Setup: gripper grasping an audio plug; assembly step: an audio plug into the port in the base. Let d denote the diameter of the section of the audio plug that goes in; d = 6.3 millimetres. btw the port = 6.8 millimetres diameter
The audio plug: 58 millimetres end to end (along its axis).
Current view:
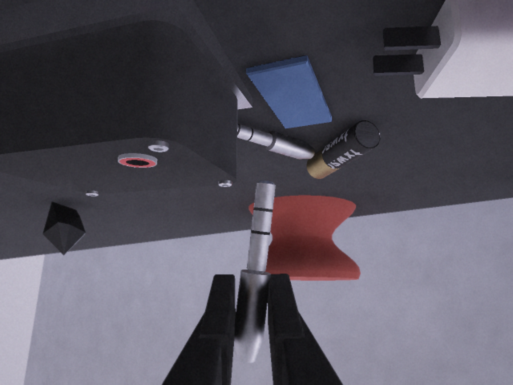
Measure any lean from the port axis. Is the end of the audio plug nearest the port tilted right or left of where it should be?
right
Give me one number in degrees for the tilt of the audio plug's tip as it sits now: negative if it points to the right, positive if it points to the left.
-6°
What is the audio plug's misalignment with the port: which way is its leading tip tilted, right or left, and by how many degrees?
Right, 6 degrees
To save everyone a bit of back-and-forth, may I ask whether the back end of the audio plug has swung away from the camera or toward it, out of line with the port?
Away
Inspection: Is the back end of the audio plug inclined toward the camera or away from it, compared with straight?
The back end is inclined 8° away from the camera.
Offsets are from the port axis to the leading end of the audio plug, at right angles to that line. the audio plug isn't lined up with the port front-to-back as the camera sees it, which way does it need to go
forward, toward the camera
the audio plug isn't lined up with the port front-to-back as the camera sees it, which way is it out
back, away from the camera
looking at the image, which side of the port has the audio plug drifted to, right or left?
right
